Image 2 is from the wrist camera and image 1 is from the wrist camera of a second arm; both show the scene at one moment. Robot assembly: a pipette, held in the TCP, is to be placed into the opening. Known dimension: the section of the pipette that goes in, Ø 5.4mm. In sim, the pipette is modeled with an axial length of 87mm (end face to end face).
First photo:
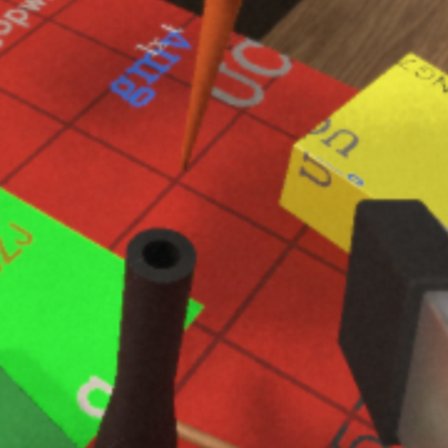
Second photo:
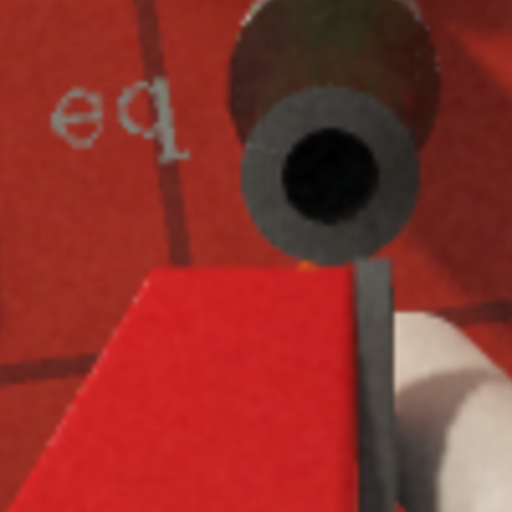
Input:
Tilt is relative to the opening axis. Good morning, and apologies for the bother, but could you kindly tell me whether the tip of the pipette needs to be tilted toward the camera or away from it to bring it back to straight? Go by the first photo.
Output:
Away
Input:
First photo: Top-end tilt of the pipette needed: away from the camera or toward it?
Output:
The top end needs tilting 6° toward the camera.
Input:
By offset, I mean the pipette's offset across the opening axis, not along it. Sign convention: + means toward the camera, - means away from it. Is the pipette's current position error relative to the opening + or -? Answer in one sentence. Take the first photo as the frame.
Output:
The error is +.
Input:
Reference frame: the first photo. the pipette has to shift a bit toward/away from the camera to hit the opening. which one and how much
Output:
away, 3 mm
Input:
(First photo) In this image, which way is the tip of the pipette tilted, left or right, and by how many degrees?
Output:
Left, 5 degrees
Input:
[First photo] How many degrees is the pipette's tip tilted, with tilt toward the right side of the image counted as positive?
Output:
-5°
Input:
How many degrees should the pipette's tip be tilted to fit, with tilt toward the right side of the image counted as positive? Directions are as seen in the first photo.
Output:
5°
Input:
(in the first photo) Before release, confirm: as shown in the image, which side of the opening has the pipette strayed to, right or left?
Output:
Right
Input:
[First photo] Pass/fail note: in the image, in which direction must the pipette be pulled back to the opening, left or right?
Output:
Left
